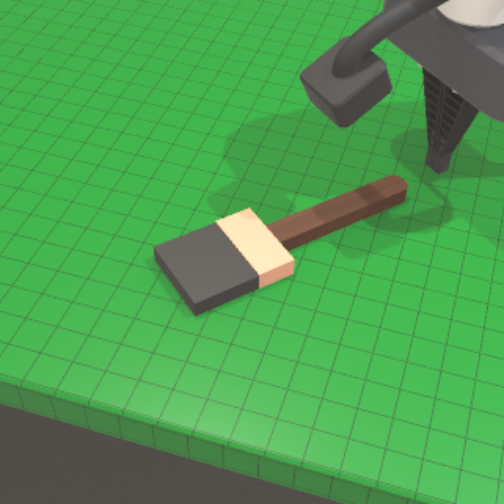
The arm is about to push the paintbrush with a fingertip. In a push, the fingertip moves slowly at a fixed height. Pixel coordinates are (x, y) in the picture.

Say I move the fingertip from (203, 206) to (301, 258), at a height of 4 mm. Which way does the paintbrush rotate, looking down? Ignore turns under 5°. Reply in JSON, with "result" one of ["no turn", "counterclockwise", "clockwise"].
{"result": "no turn"}

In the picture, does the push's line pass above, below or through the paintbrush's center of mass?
Through it

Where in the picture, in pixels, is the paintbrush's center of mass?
(268, 241)

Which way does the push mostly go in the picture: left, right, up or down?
right
